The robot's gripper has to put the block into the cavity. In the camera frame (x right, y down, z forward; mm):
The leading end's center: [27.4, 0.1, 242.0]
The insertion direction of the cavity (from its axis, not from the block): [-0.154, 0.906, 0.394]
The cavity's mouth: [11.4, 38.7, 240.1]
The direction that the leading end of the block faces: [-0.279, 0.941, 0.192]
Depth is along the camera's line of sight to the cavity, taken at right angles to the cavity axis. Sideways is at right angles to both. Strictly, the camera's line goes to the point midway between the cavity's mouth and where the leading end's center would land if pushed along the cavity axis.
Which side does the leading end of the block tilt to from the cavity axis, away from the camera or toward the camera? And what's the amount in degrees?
toward, 12.7 degrees
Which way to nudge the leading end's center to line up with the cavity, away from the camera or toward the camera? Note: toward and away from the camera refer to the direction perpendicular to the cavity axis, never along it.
toward
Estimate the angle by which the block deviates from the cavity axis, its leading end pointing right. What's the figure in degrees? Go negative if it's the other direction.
-5.5
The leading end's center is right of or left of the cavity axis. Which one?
right
